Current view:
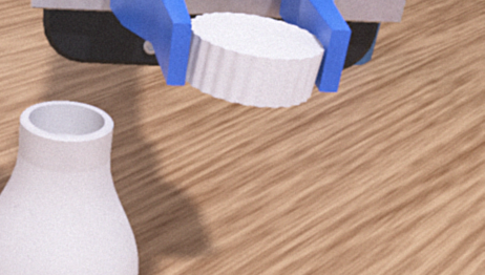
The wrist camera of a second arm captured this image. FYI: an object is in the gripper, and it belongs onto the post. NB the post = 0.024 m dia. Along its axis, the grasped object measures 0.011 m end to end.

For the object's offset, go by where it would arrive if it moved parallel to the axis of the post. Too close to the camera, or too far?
Too close.
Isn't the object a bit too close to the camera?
Yes
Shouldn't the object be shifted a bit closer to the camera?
No
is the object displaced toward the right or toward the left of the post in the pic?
toward the right
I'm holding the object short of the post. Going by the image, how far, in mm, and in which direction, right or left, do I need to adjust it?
41.4 mm, left
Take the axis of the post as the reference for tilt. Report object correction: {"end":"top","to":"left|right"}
{"end":"top","to":"left"}
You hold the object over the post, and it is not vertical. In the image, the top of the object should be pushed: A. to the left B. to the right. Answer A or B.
A
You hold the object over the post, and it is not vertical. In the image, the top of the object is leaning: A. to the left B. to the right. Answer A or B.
B
